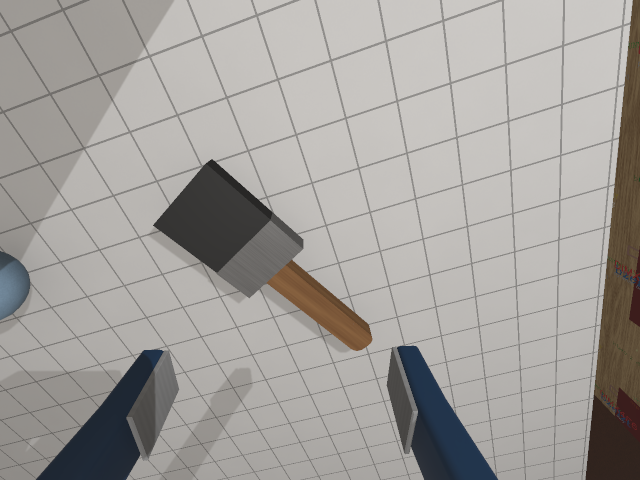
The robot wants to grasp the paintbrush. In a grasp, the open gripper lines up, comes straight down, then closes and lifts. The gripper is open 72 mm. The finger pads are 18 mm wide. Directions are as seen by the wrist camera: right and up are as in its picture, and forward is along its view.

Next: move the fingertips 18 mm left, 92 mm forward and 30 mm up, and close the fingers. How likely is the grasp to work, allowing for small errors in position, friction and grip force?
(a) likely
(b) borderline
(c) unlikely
c

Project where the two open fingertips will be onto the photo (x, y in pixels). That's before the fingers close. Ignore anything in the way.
(213, 261) and (328, 260)
